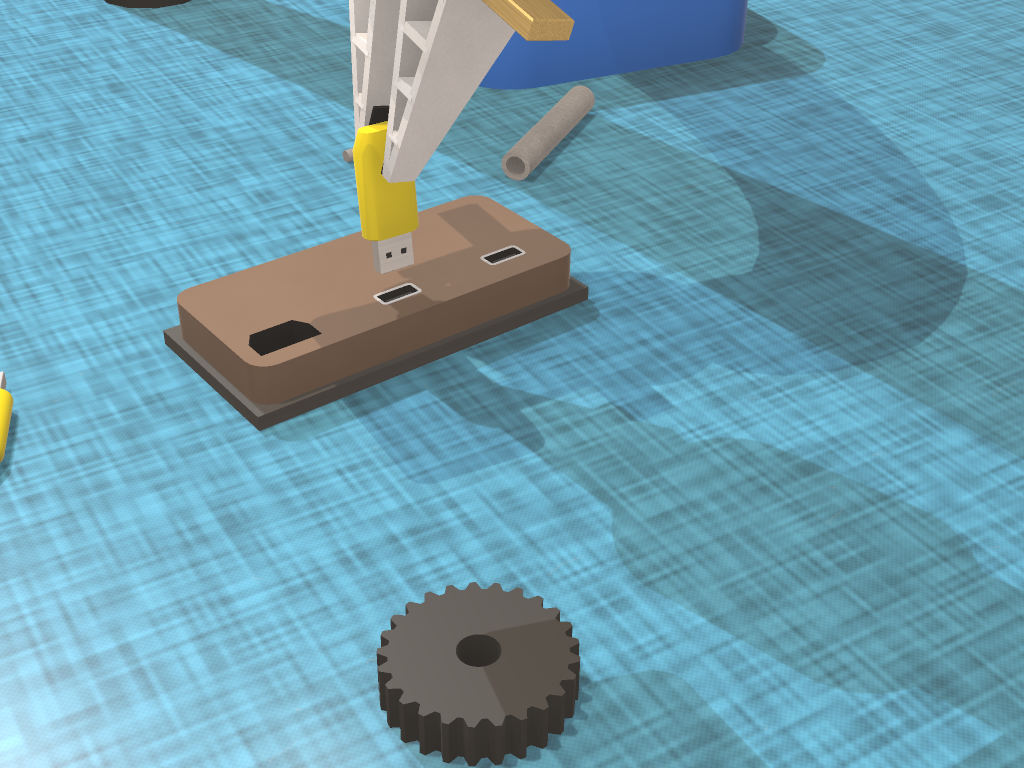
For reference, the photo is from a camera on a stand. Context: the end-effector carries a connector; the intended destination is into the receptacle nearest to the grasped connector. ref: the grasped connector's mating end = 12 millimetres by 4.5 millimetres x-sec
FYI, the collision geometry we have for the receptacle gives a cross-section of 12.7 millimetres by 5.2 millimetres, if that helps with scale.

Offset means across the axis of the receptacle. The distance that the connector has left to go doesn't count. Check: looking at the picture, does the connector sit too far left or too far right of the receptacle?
Too far left

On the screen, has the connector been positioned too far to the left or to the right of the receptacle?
It has been positioned too far to the left.

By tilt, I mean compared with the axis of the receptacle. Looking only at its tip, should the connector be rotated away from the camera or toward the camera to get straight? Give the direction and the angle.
Away from the camera, 4.6°

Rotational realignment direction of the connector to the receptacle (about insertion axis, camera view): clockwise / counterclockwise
counterclockwise

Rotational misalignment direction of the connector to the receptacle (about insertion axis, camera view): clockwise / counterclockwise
clockwise

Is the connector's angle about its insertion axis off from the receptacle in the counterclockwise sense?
No.

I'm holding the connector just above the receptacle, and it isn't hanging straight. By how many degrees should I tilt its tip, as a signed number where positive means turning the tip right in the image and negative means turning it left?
-3.2°
